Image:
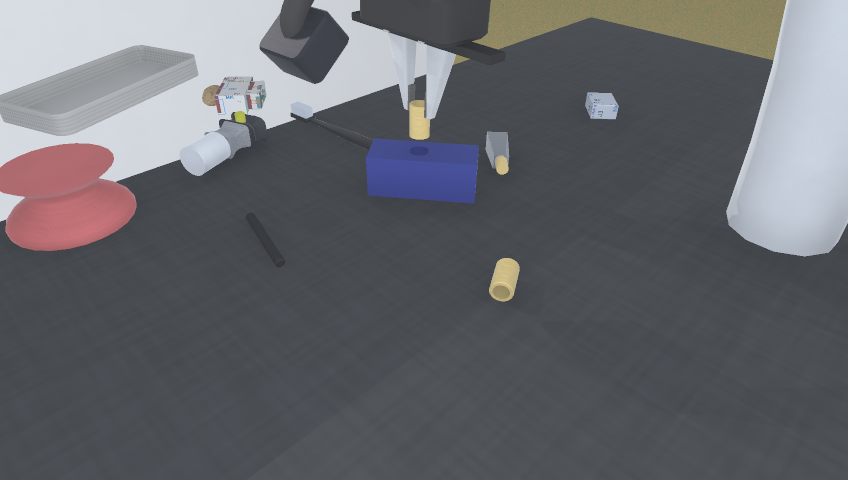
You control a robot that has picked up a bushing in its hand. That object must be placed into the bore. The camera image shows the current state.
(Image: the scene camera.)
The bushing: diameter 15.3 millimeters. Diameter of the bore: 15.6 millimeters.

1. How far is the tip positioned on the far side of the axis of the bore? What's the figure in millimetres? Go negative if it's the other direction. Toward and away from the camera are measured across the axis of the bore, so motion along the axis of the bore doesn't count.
0
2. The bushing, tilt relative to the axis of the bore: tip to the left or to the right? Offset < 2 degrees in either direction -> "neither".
neither
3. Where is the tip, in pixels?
(419, 135)
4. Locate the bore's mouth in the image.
(419, 150)
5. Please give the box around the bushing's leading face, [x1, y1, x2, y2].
[409, 131, 429, 139]
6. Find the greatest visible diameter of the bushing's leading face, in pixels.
20 px
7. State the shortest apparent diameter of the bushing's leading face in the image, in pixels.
8 px
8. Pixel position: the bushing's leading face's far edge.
(419, 131)
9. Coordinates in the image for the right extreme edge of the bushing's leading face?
(429, 135)
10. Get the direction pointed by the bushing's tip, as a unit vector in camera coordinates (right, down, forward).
[-0.01, 0.83, 0.56]
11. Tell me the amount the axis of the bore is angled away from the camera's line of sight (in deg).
63 degrees
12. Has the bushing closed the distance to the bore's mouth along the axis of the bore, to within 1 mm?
No
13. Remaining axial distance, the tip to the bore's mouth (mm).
13 mm
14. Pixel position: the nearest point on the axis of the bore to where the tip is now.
(419, 135)
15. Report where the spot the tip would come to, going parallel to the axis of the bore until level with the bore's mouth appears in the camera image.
(419, 150)
